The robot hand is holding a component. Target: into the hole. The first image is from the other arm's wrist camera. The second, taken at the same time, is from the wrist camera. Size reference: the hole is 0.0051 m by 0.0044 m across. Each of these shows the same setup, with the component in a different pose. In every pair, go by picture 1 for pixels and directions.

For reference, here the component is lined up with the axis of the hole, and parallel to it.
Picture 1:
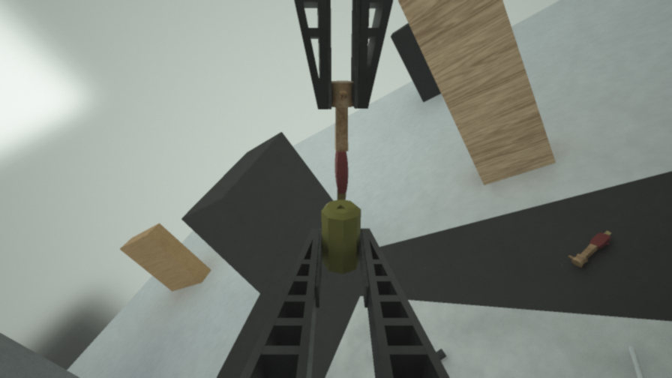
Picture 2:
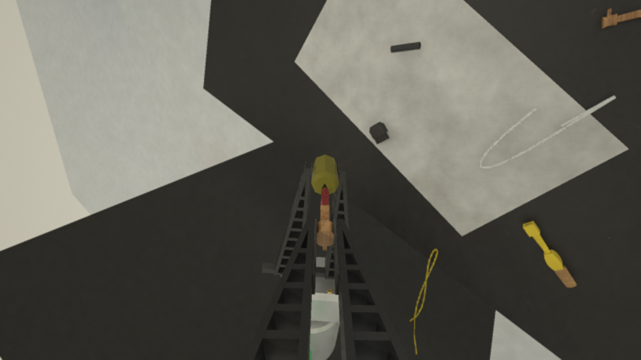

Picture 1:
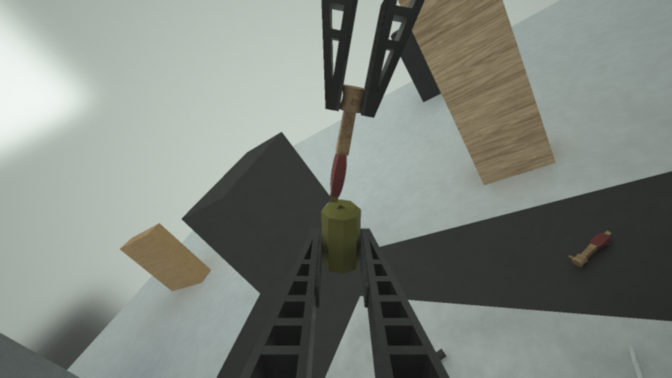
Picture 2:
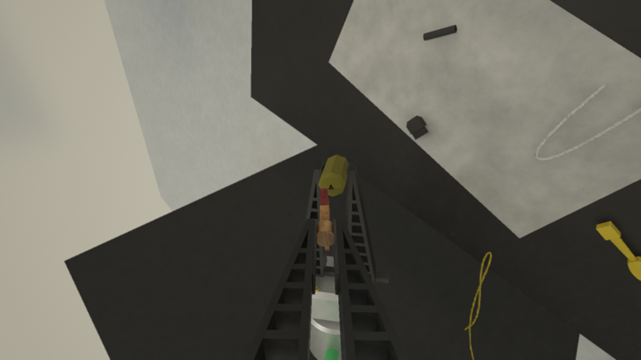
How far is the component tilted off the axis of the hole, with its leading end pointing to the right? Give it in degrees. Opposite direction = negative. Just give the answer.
-10
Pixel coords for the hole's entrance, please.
[341, 207]
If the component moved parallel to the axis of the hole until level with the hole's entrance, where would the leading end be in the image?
[332, 207]

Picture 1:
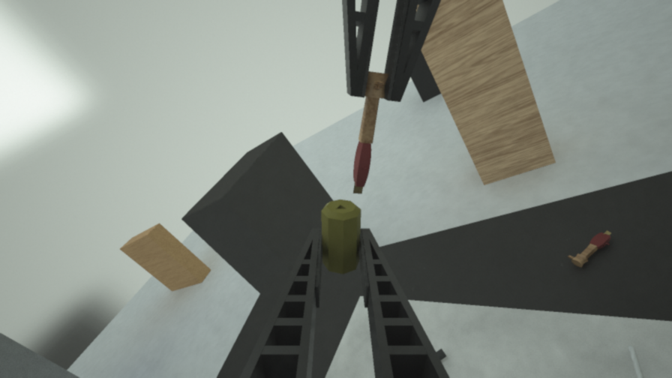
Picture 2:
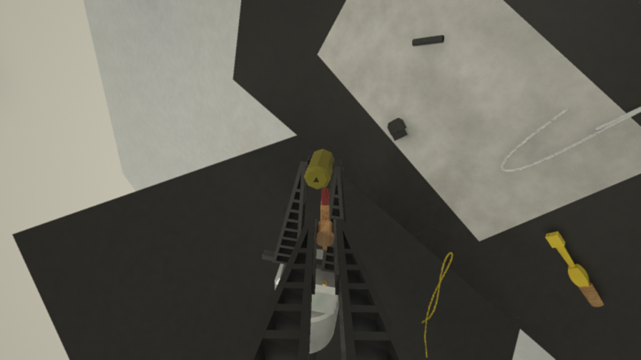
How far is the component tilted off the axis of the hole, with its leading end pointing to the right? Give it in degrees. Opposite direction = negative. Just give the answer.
-7
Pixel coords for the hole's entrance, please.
[341, 207]
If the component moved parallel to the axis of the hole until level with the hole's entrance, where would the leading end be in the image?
[356, 208]

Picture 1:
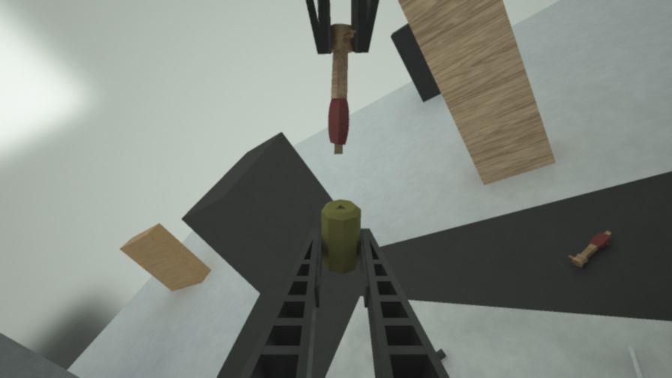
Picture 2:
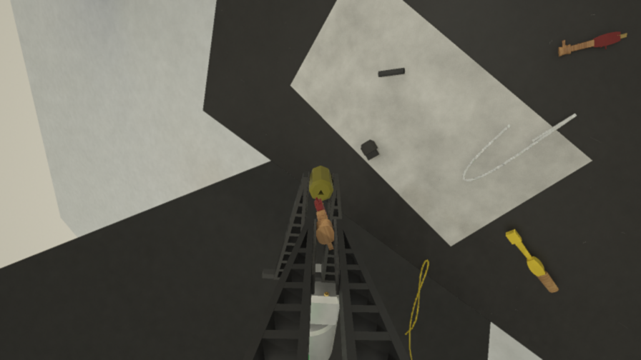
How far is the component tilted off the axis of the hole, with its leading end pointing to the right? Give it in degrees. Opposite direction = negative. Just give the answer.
-2
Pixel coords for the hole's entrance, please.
[341, 207]
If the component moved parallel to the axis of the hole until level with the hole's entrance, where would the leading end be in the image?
[337, 202]
